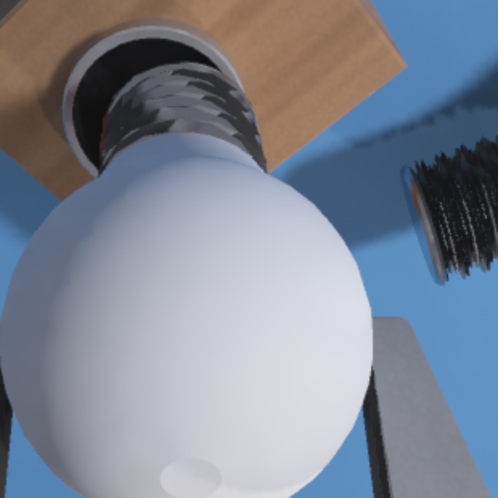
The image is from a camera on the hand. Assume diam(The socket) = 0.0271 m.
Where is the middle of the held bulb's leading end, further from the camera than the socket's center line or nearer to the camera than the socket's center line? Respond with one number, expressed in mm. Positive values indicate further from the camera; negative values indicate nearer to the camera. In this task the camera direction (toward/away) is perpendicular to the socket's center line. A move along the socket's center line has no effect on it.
1.5

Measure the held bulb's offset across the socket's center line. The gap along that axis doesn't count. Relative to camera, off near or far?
Far

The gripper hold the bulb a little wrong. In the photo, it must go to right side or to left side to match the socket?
Left side

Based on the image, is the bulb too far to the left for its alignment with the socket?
No

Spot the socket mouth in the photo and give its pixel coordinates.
[155, 119]

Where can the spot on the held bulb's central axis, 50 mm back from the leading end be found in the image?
[186, 323]

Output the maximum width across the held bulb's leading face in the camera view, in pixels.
143 px

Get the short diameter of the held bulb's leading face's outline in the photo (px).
132 px

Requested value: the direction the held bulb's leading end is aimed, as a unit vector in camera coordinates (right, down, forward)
[-0.03, -0.64, 0.77]

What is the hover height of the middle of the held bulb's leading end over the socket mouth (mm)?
2.4 mm

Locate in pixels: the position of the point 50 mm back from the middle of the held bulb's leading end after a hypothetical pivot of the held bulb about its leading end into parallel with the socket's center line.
[186, 323]

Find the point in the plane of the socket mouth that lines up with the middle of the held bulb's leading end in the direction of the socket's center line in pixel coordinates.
[181, 128]
